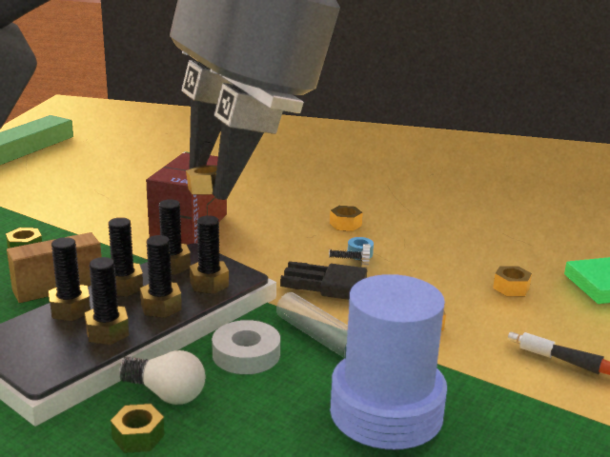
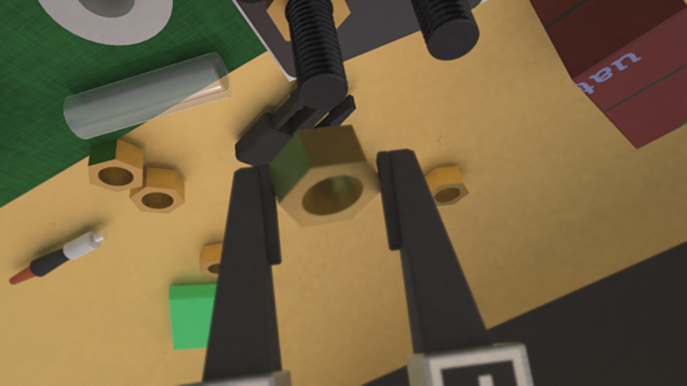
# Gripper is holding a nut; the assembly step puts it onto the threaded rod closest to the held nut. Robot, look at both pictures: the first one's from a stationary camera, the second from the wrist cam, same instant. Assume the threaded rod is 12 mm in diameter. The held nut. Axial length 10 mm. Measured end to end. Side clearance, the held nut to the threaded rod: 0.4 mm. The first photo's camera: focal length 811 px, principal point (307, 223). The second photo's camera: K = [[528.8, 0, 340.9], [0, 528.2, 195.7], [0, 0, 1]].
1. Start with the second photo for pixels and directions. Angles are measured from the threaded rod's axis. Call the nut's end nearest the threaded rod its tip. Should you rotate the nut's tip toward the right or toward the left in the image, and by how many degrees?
Toward the right, 8.4°
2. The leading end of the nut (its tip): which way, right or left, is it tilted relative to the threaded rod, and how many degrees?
Left, 8.4°
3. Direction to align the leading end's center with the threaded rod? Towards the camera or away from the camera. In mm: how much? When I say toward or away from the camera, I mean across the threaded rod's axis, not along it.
away, 0.9 mm
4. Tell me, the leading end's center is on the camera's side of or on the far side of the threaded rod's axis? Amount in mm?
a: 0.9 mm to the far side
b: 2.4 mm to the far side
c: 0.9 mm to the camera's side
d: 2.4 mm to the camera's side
c
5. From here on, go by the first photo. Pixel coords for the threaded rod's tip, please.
(208, 219)
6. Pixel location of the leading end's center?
(208, 189)
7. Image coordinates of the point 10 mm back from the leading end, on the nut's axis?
(206, 170)
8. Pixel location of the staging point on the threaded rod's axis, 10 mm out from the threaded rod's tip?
(207, 202)
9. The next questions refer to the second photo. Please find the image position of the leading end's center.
(319, 158)
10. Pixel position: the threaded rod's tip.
(323, 93)
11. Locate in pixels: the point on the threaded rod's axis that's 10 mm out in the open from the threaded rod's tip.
(329, 126)
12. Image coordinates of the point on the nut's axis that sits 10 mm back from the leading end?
(332, 195)
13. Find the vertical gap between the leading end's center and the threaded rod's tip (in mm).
19.1 mm
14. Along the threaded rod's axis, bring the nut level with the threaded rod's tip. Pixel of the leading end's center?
(308, 93)
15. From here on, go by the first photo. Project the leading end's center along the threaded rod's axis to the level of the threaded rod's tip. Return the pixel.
(209, 222)
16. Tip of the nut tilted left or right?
Right
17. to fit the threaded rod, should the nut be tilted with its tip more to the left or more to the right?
left
